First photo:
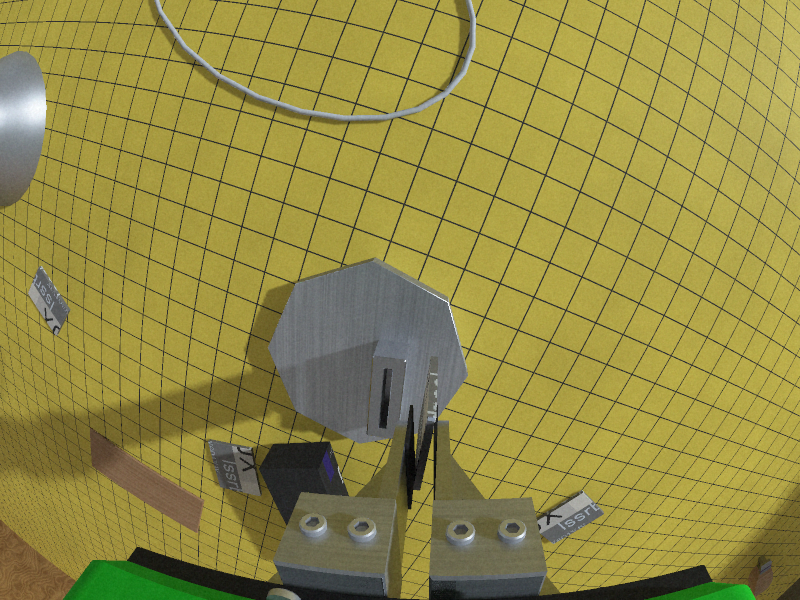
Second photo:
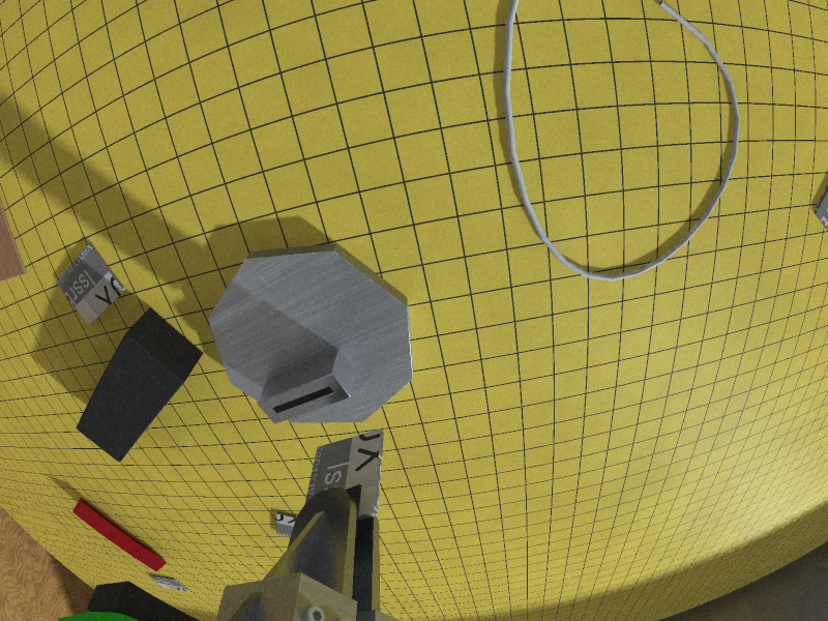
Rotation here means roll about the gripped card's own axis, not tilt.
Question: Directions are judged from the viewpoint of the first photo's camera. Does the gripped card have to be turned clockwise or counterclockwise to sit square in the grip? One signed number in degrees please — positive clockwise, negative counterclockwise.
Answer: -10

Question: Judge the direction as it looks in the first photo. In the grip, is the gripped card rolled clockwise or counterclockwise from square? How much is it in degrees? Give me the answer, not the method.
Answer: 10° clockwise

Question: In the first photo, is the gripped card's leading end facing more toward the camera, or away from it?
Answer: away

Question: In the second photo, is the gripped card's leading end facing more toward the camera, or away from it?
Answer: away
